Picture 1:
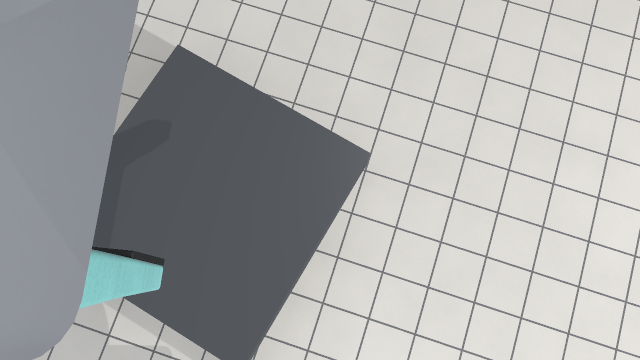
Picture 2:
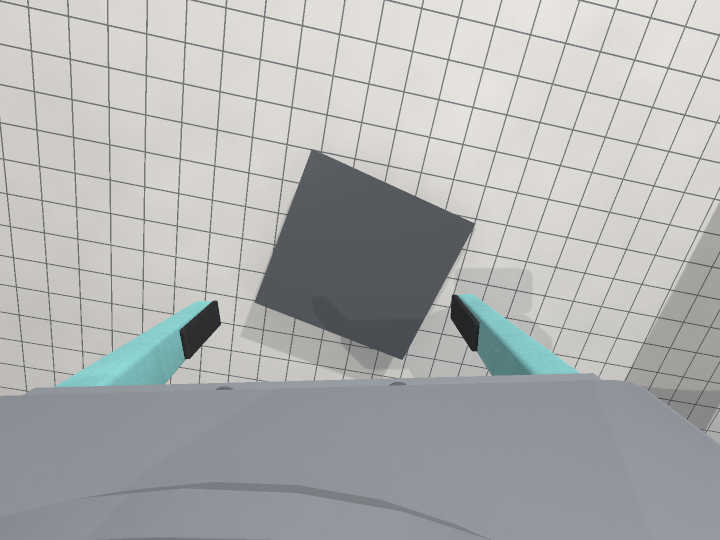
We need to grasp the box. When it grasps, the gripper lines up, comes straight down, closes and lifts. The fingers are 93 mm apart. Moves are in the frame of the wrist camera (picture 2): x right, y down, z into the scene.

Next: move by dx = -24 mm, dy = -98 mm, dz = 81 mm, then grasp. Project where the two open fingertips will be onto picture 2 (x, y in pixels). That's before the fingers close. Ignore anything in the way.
(236, 145) and (379, 142)

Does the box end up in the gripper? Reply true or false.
false
